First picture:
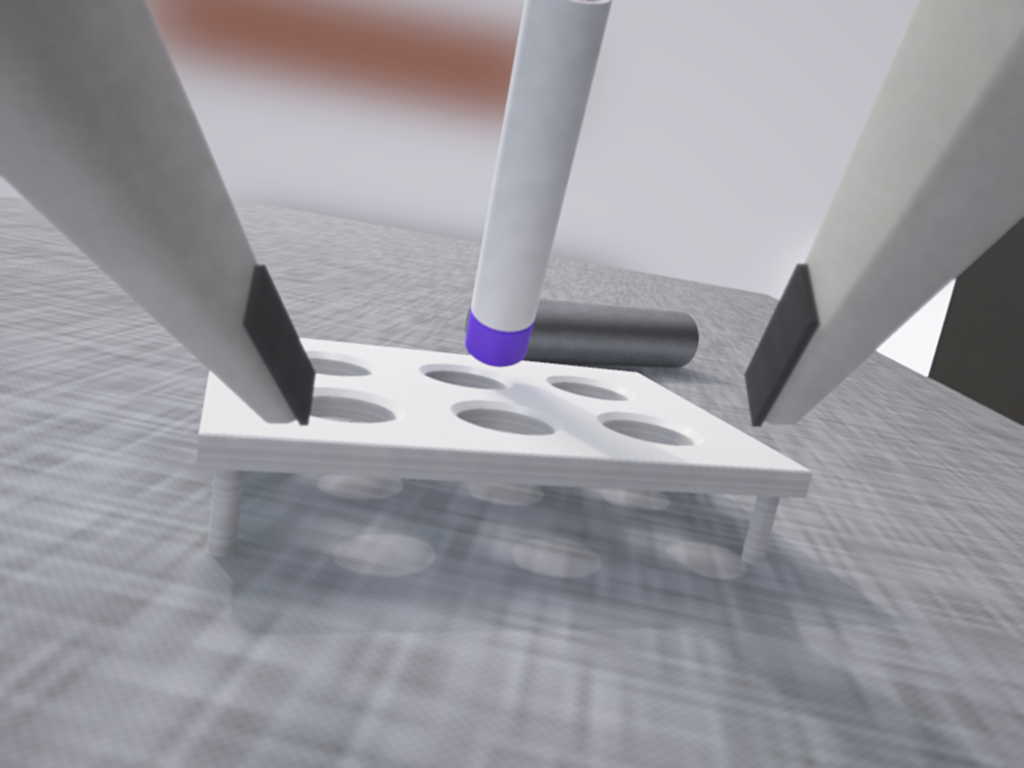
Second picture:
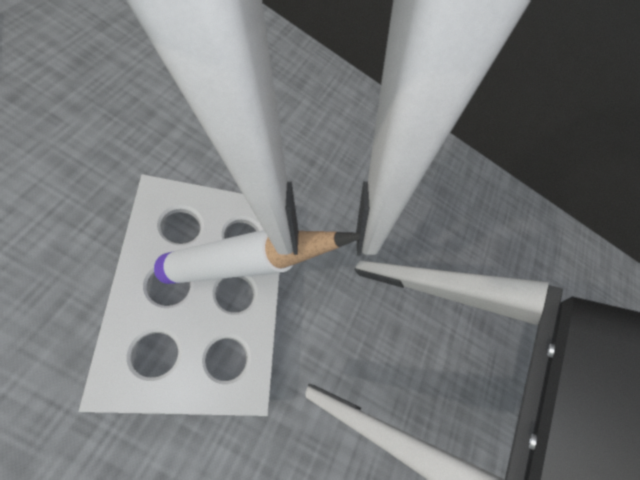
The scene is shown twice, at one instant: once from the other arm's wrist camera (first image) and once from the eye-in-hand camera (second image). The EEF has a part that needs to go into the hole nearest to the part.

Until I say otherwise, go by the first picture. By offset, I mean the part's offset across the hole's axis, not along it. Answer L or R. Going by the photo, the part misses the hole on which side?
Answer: R

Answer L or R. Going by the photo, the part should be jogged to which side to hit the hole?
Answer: L

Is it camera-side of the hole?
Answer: No.

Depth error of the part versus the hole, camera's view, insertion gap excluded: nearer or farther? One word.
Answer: farther

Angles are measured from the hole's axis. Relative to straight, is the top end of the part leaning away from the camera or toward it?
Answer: It leans 29 degrees toward the camera.

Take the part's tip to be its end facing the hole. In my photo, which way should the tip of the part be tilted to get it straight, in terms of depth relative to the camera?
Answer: Toward the camera

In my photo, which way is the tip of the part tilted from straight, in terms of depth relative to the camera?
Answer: Away from the camera
